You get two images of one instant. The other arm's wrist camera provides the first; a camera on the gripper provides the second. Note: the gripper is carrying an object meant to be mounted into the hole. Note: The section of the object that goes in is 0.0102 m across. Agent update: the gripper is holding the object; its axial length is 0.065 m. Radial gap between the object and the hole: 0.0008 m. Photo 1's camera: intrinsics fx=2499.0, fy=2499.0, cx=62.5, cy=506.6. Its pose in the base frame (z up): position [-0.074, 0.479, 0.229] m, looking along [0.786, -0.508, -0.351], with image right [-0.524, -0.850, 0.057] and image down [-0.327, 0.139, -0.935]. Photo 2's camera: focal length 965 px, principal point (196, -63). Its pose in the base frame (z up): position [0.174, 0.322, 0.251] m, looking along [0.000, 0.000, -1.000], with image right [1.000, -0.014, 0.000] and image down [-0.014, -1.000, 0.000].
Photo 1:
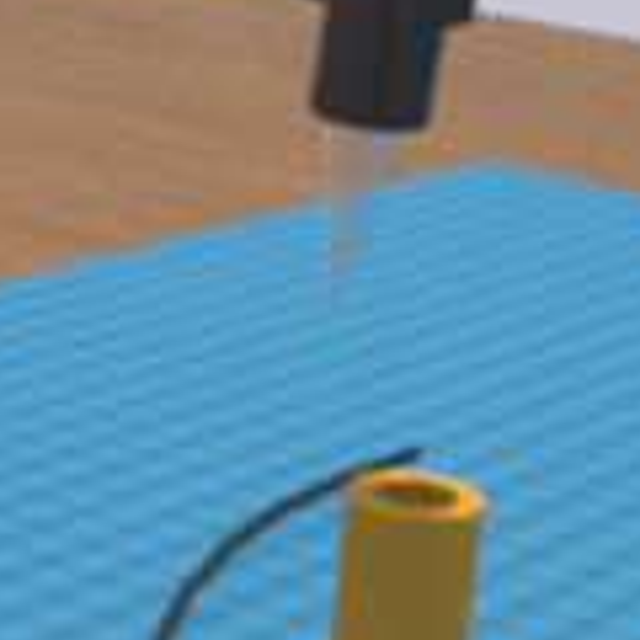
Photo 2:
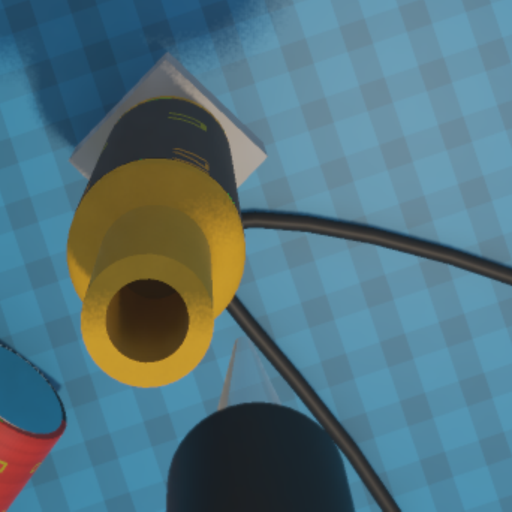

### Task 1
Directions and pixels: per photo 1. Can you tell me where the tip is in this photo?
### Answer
(336, 300)
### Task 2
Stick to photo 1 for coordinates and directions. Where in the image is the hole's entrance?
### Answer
(415, 494)
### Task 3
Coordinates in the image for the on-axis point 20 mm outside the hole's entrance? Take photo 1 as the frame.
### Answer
(431, 352)
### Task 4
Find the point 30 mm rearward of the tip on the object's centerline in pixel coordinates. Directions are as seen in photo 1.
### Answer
(375, 76)
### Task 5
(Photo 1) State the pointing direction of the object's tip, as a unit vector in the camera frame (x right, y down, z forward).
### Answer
[-0.14, 0.94, 0.30]
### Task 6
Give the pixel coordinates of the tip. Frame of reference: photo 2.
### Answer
(243, 344)
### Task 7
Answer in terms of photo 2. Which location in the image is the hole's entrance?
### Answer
(147, 320)
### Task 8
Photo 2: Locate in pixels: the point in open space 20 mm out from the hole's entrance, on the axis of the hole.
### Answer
(138, 387)
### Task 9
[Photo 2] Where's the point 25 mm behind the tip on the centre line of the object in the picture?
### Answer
(257, 488)
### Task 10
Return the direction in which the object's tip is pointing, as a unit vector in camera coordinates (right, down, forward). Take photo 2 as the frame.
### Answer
[0.00, -0.09, 1.00]
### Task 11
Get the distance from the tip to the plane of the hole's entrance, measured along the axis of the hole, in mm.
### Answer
24.5 mm
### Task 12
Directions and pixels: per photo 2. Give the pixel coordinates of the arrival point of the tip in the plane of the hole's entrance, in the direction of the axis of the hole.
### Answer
(234, 271)
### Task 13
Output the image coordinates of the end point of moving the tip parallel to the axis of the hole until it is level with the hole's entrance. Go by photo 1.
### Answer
(319, 471)
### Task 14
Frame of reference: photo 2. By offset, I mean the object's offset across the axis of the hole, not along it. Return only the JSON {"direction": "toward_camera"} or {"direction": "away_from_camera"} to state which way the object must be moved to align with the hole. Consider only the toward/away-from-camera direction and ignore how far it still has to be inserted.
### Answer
{"direction": "away_from_camera"}
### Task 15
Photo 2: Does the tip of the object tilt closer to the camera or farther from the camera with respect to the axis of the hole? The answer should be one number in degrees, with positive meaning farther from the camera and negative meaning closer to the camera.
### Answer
-5.4
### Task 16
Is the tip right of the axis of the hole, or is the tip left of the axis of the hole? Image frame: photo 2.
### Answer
right
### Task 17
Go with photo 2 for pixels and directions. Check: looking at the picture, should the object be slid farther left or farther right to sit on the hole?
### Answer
Farther left
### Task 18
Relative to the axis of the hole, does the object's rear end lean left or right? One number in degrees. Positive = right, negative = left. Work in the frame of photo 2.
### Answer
0.2
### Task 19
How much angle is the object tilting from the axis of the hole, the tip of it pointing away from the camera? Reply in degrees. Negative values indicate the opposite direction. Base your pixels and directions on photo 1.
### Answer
-3.5
